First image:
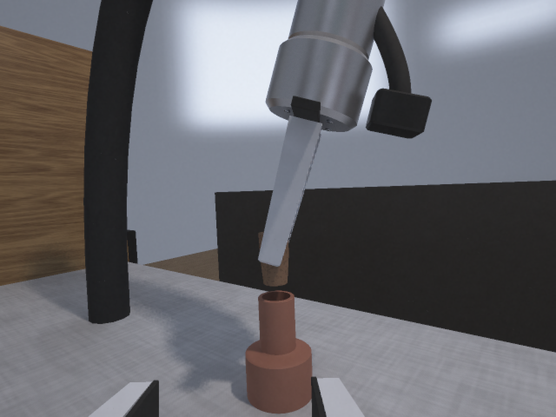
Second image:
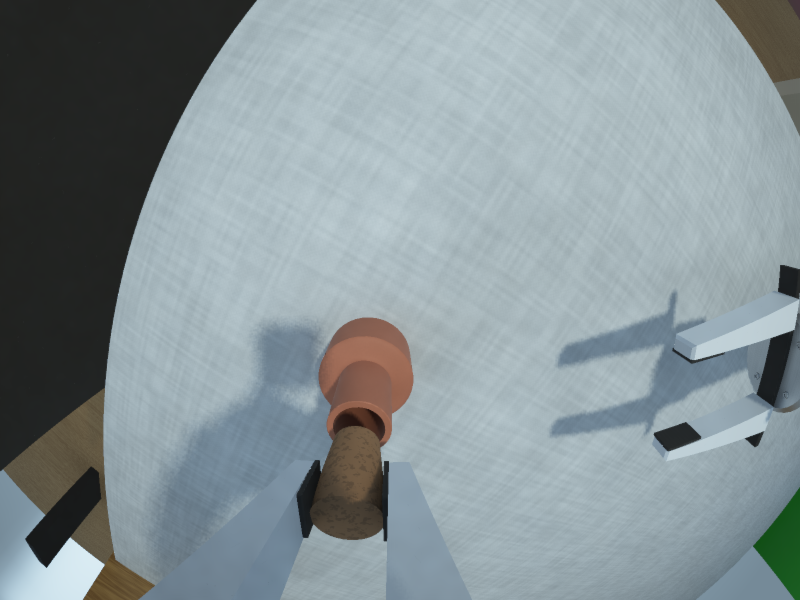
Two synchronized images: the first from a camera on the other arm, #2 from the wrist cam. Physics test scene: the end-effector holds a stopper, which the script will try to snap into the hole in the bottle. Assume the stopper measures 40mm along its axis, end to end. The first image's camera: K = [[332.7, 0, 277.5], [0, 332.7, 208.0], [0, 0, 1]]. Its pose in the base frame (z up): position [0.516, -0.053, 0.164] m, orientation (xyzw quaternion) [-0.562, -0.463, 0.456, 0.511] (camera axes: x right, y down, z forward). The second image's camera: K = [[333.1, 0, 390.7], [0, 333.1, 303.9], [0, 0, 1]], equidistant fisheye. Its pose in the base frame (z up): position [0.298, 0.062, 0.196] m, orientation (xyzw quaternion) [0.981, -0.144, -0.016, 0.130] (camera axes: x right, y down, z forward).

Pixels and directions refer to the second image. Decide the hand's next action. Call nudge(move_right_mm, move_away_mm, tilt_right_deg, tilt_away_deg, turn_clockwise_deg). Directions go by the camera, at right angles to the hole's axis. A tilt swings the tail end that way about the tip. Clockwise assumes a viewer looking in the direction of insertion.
nudge(0.1, -0.1, 0, 0, 0)
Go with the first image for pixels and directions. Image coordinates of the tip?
(275, 282)
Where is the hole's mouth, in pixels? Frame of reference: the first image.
(276, 296)
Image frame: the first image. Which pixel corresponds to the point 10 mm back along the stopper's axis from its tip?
(274, 270)
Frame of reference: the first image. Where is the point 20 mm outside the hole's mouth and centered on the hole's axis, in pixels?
(275, 271)
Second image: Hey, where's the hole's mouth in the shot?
(358, 428)
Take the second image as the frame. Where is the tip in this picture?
(356, 444)
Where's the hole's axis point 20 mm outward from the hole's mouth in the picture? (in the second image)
(355, 458)
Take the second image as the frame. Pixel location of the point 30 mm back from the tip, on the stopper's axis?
(349, 498)
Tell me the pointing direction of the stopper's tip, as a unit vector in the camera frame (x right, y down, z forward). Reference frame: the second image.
[-0.01, -0.26, 0.97]
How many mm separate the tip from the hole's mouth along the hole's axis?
11 mm
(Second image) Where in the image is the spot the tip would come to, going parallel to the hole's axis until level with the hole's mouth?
(358, 428)
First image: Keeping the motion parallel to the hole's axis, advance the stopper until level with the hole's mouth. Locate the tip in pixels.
(276, 296)
